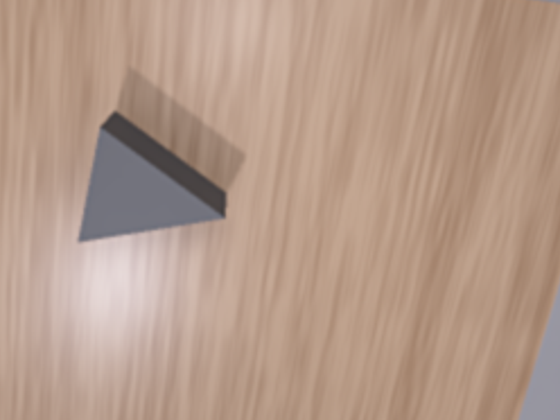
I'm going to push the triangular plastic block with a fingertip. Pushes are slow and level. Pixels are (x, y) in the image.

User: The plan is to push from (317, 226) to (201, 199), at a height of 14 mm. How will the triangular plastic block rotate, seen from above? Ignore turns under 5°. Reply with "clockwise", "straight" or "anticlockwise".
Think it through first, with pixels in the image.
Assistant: In the image, it goes mostly left.
The center of mass is at (140, 184).
The push's line passes through the center of mass.
Pushing left, through the center of mass, slides it with almost no turn.
Answer: straight
